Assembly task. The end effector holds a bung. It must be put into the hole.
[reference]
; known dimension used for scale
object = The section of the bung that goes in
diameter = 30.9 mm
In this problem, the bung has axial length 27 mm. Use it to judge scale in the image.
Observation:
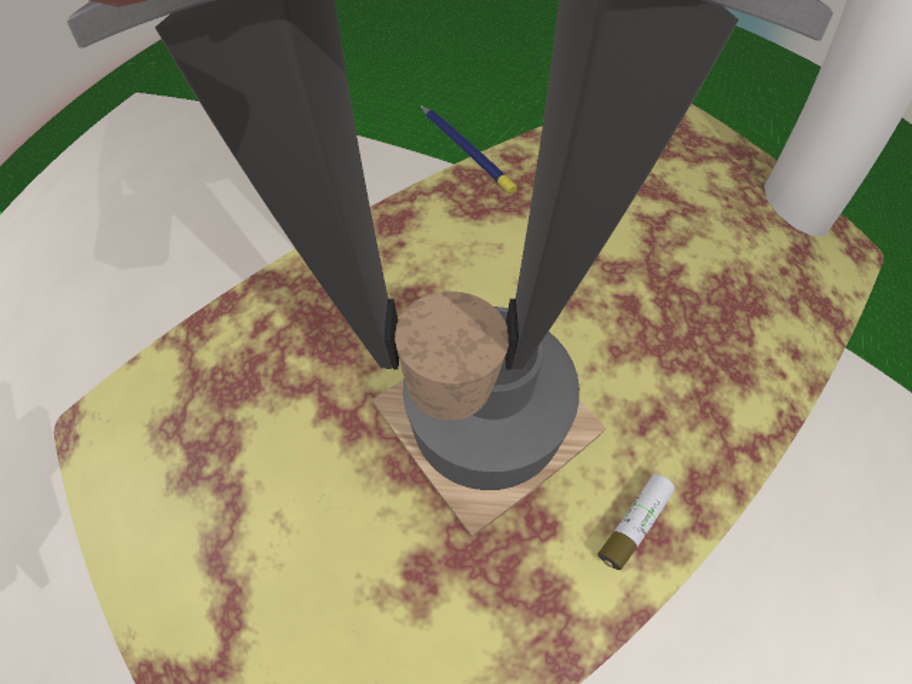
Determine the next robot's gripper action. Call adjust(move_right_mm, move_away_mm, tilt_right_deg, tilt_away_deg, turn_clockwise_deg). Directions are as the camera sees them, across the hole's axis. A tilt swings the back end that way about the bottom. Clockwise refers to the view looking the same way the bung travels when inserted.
adjust(16.0, 18.9, -4, -5, 0)
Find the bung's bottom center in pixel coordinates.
[449, 382]
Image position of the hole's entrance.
[495, 346]
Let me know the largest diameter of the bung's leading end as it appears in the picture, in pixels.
84 px
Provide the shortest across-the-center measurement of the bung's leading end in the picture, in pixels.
72 px
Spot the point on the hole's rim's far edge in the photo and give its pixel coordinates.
[495, 310]
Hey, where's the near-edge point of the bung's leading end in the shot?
[447, 420]
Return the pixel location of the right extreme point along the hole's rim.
[538, 346]
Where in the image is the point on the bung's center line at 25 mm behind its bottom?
[451, 338]
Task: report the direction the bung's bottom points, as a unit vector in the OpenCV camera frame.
[-0.04, 0.57, 0.82]
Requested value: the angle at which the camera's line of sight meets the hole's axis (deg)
30°
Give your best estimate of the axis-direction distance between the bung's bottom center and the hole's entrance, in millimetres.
7.9 mm
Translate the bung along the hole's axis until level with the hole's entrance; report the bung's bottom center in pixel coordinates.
[450, 392]
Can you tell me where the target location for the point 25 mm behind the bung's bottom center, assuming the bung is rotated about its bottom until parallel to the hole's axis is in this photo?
[446, 344]
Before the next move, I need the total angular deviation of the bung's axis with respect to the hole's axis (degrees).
6°
